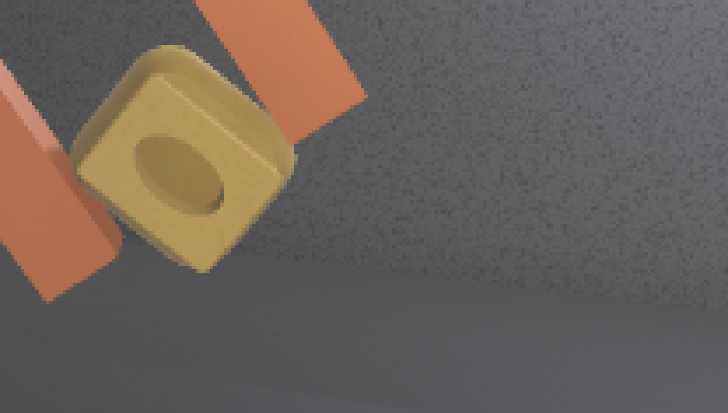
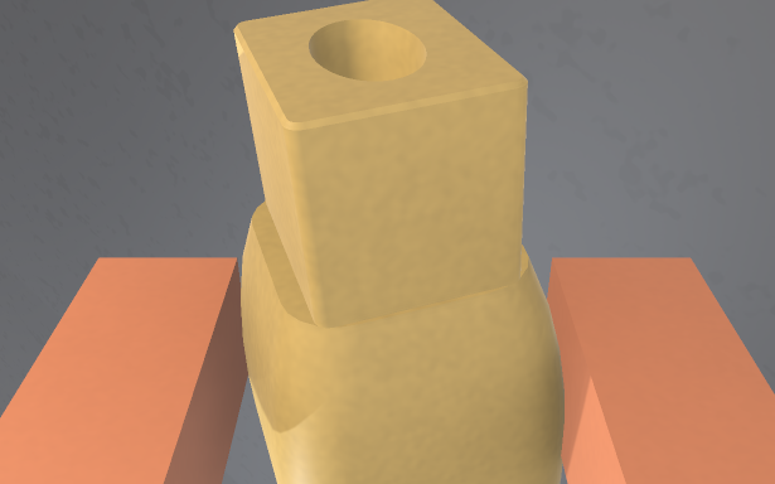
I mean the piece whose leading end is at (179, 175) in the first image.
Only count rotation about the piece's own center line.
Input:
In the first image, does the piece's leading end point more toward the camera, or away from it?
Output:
toward
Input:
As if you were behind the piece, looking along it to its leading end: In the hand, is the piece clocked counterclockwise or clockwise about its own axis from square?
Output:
clockwise
